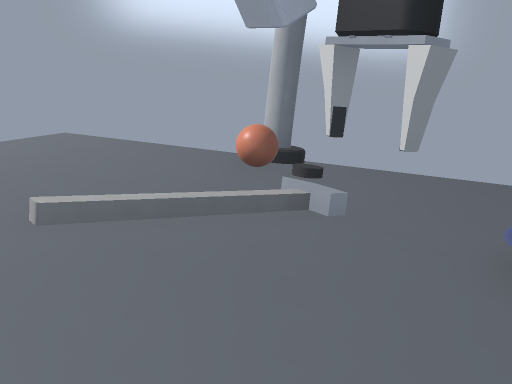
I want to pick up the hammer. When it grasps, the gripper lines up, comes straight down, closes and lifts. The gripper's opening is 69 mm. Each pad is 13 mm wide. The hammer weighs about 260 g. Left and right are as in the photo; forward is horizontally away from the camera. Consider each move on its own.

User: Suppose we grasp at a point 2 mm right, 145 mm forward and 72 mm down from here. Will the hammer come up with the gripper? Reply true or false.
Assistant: false

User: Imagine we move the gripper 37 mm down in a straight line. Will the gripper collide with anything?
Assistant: No

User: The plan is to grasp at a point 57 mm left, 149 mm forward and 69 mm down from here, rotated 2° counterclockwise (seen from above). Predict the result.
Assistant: A finger hits the hammer on the way in.

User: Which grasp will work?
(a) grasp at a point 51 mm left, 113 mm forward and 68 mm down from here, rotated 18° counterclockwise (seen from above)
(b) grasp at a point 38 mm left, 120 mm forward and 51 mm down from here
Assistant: (a)

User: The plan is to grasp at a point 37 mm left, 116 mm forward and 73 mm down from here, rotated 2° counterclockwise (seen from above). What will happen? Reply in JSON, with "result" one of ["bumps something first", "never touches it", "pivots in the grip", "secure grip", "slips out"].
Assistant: {"result": "secure grip"}

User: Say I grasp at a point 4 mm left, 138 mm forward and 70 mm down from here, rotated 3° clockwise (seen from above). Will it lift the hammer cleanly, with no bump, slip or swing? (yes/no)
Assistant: no
